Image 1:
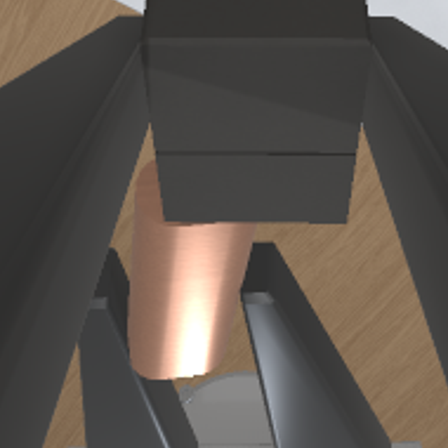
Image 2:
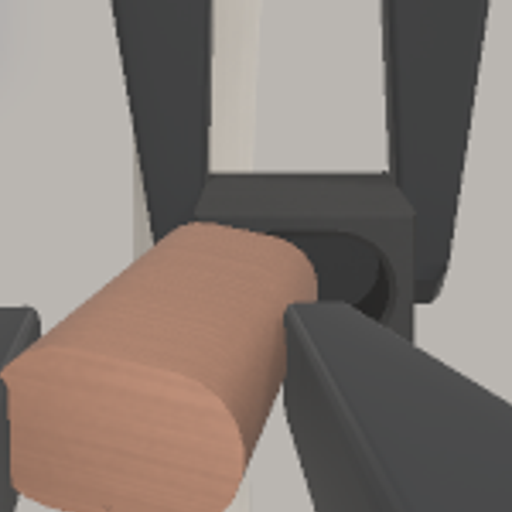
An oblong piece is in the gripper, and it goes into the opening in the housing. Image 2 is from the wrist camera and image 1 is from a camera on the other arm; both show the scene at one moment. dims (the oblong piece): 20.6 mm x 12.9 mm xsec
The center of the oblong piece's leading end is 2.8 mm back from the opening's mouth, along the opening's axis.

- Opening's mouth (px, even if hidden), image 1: [255, 167]
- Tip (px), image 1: [200, 186]
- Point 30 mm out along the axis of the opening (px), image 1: [255, 260]
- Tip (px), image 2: [233, 281]
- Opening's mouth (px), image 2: [304, 290]
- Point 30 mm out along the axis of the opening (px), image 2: [310, 357]
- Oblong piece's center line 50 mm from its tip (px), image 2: [138, 405]
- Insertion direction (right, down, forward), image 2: [0.11, -0.13, 0.99]
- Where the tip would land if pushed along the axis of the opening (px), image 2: [233, 276]
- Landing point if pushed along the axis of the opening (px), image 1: [199, 176]
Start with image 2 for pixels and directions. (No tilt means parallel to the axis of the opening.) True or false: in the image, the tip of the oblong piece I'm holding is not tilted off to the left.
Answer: True
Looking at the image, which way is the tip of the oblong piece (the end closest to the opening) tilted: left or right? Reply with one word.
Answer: right
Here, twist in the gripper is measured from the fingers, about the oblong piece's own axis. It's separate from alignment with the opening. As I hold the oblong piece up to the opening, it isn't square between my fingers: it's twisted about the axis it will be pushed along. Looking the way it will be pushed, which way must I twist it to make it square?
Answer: Counterclockwise
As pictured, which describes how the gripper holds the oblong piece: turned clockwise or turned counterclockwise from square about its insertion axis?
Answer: It's held turned clockwise from square.
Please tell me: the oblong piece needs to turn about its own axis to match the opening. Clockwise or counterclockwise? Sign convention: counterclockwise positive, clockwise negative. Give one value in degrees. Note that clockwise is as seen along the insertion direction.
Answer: 10.8
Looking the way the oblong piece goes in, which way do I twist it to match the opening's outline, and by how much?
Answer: Counterclockwise, 10.8°
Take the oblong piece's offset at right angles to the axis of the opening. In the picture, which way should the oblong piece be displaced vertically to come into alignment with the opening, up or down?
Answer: Down
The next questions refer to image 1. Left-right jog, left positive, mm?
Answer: -8.7 mm
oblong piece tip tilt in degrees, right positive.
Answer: 7.1
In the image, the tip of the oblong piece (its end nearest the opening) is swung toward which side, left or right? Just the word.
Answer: right
